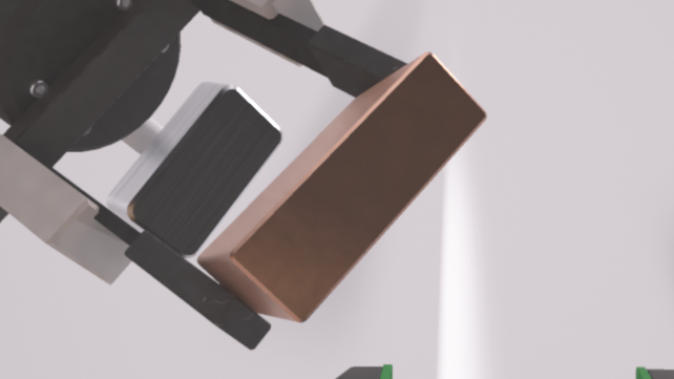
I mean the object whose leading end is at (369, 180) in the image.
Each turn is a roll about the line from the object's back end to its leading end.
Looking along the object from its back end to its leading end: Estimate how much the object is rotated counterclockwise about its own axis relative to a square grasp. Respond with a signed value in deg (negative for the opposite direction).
+5
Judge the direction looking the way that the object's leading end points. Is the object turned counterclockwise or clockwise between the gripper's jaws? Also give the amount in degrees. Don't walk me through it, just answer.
Counterclockwise, 5 deg
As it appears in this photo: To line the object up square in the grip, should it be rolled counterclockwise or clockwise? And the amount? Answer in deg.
Counterclockwise, 5 deg
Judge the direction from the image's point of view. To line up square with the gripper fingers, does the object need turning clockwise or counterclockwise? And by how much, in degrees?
Counterclockwise, 5 deg
